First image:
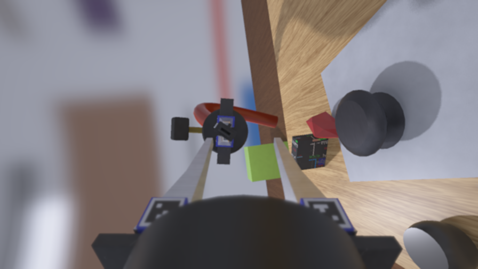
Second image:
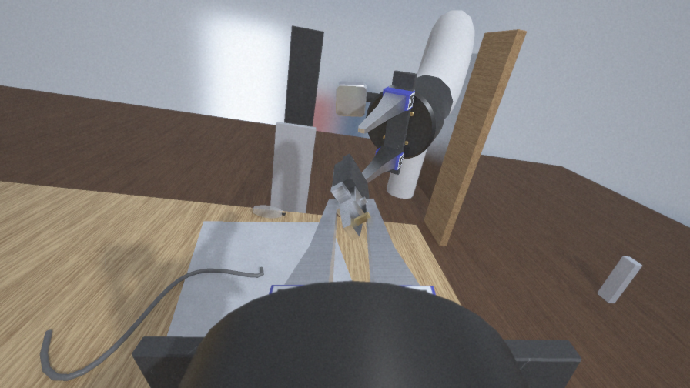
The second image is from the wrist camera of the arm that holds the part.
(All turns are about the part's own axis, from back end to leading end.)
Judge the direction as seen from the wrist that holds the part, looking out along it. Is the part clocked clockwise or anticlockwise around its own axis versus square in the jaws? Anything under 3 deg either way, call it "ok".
Anticlockwise
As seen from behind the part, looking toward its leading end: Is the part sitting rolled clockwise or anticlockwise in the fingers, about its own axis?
Anticlockwise
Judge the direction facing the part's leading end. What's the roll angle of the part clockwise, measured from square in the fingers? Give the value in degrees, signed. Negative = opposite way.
+30
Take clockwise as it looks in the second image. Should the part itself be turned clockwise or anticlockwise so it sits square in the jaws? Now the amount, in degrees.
30 deg clockwise
